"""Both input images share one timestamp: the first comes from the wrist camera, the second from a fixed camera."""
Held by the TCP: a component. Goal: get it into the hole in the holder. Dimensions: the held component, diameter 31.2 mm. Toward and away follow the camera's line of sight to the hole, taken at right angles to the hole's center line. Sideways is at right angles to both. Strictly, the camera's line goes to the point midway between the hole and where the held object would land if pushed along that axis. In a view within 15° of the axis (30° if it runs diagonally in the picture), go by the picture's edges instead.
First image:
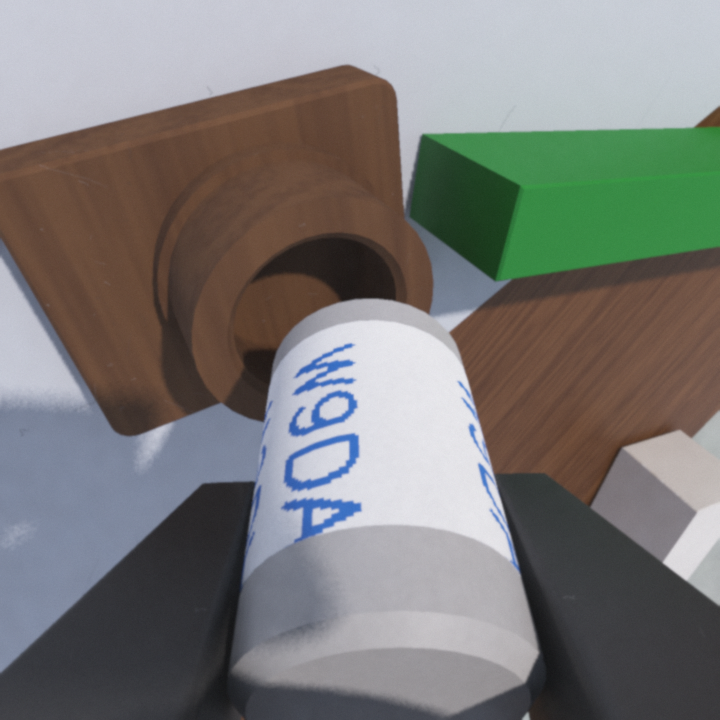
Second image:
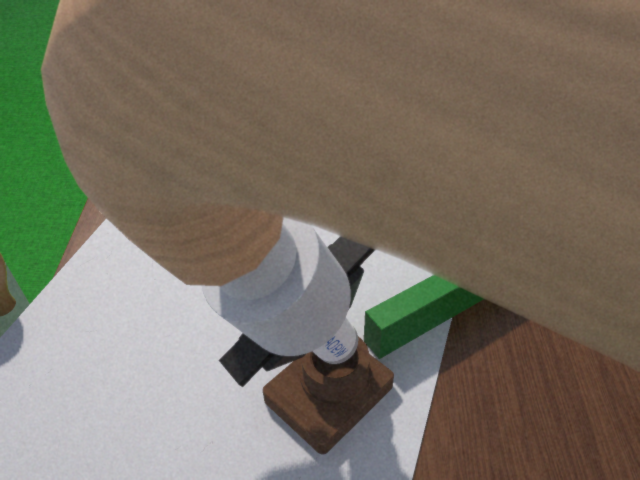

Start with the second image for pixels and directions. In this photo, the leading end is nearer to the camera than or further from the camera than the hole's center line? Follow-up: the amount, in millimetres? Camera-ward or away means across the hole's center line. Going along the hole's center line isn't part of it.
0.5 mm further
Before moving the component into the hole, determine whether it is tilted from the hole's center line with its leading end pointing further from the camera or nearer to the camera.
further
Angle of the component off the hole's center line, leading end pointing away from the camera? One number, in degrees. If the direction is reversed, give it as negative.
16
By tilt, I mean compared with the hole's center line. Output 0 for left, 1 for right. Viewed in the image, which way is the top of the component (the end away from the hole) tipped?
0
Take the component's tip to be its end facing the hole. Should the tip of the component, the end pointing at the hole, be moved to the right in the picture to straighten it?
No
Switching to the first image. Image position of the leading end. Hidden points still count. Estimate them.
(366, 371)
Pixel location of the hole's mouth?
(322, 323)
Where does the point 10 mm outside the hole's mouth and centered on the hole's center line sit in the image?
(345, 352)
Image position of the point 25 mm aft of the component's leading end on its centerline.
(374, 490)
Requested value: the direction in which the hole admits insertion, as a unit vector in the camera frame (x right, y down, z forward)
[-0.43, -0.55, 0.71]
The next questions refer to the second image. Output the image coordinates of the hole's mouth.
(335, 356)
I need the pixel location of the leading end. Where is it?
(337, 342)
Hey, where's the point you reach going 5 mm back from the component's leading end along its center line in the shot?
(334, 340)
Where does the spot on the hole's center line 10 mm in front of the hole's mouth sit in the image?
(335, 348)
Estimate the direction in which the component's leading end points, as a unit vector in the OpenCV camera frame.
[0.34, 0.45, 0.83]
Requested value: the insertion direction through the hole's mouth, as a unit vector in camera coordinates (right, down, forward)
[0.02, 0.70, 0.71]
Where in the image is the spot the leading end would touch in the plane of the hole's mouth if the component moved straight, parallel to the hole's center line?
(337, 355)
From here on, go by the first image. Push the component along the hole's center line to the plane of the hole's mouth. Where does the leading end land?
(329, 323)
